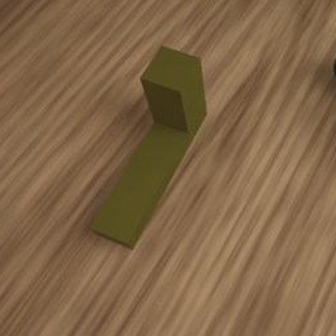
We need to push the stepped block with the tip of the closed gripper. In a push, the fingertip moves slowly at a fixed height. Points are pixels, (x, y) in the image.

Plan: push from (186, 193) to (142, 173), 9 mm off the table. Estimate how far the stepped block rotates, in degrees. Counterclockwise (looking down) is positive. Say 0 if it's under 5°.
-23

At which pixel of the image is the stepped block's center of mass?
(163, 132)

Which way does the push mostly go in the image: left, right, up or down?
left
